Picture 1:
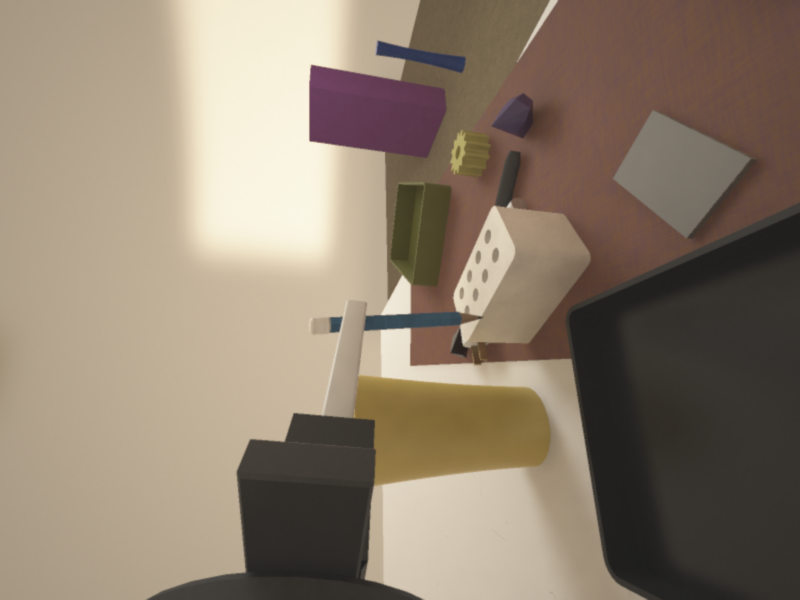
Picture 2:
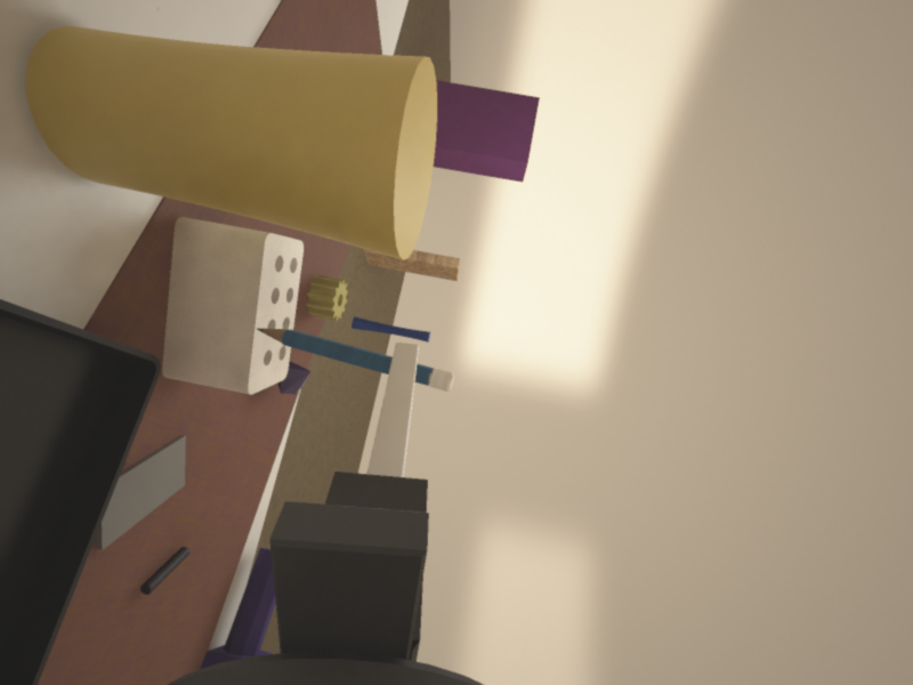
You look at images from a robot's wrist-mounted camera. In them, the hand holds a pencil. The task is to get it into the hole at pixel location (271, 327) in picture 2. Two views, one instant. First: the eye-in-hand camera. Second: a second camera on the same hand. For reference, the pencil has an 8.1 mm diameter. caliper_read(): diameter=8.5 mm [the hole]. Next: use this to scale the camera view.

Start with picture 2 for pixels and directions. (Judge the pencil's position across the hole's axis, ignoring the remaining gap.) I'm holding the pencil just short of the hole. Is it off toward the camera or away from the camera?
It's off toward the camera.
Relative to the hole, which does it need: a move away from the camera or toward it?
away
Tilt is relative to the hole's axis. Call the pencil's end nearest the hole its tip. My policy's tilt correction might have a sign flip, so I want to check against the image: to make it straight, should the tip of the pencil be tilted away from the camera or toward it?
The tip should be tilted toward the camera.
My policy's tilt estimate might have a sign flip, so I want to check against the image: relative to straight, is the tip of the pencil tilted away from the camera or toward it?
The tip is tilted away from the camera.
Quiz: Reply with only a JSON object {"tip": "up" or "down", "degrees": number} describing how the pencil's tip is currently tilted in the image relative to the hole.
{"tip": "up", "degrees": 4}
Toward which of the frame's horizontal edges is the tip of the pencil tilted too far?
Toward the top edge
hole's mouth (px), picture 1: (484, 276)
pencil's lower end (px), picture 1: (482, 317)
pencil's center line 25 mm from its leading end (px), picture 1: (441, 319)
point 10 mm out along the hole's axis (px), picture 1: (469, 274)
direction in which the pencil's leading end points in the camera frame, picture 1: [0.94, -0.03, 0.34]
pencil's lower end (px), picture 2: (257, 328)
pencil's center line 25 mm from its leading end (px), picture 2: (306, 342)
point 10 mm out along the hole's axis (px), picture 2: (290, 330)
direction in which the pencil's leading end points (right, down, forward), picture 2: [-0.95, -0.25, 0.18]
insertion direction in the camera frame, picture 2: [-0.98, -0.19, 0.04]
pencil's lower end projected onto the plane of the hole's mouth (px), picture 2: (240, 325)
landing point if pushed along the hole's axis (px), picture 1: (496, 317)
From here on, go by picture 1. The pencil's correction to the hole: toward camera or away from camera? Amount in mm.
Away from camera, 17.6 mm.
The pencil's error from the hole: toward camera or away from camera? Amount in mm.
Toward camera, 17.6 mm.
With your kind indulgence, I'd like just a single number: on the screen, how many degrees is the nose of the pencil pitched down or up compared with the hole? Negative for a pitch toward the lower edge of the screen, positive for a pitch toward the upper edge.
+4°
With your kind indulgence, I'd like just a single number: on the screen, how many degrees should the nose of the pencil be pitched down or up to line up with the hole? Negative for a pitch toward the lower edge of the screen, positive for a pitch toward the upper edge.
-4°
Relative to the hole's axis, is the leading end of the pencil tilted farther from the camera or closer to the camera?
farther
